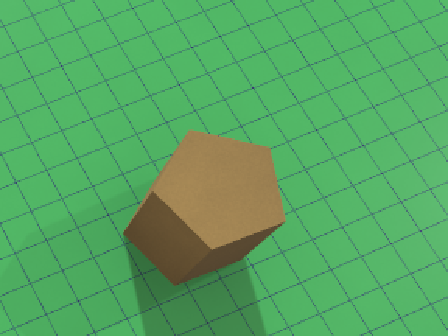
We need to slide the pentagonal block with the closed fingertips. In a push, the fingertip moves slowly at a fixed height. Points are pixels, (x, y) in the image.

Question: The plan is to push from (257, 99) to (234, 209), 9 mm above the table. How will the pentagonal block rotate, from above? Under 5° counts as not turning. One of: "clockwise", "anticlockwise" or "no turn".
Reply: clockwise
